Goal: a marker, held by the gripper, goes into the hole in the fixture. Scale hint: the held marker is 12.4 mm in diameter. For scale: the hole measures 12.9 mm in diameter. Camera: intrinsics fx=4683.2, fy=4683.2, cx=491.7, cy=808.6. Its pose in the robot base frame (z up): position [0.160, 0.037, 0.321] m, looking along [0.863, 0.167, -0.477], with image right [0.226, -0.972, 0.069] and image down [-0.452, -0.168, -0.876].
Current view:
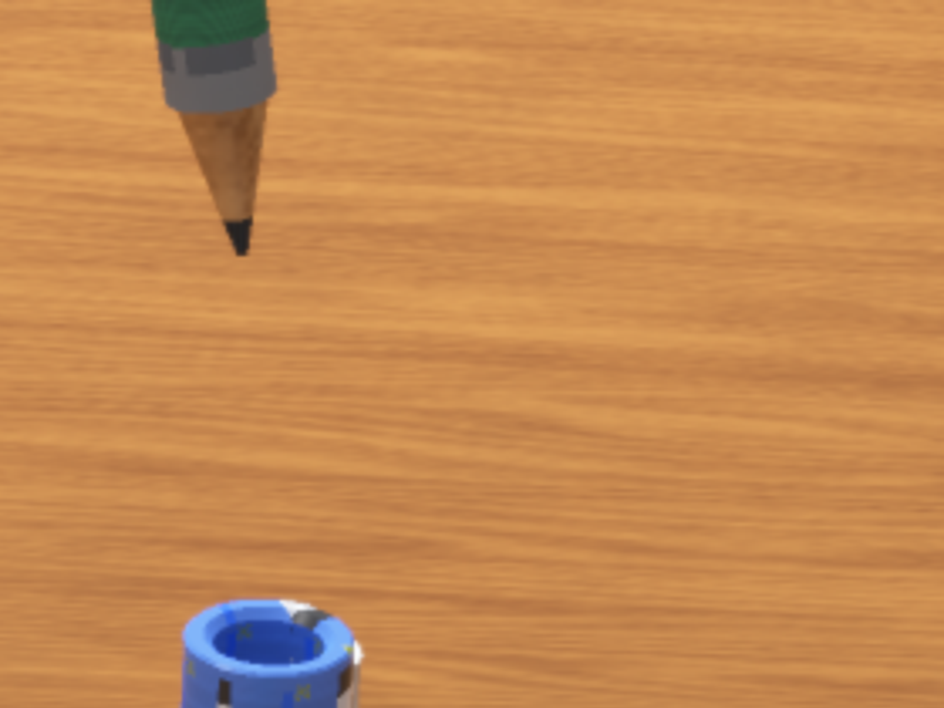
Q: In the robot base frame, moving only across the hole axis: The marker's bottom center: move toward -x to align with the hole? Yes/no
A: Yes
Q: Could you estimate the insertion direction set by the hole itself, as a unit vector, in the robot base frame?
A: [0.00, 0.00, -1.00]
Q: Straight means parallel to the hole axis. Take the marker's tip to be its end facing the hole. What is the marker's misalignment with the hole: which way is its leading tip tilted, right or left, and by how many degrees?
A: Right, 10 degrees
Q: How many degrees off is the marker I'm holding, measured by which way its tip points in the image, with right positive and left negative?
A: 10°
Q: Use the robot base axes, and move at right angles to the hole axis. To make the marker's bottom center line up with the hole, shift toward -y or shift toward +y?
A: -y
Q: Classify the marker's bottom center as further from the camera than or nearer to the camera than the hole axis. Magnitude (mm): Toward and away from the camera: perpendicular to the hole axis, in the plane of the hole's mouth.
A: 4.9 mm further
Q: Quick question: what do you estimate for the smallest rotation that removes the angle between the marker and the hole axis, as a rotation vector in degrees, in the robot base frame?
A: [10, 1, 0]
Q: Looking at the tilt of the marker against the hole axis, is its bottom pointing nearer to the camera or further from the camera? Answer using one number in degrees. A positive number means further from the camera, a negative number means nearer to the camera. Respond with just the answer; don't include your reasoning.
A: -2
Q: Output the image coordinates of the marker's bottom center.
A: [242, 254]
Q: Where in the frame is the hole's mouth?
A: [269, 635]
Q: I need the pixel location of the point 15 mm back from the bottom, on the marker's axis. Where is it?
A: [225, 126]
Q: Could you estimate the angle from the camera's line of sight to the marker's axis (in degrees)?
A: 70
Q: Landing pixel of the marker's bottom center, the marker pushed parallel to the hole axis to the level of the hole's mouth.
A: [225, 614]
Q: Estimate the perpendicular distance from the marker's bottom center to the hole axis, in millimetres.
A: 7.1
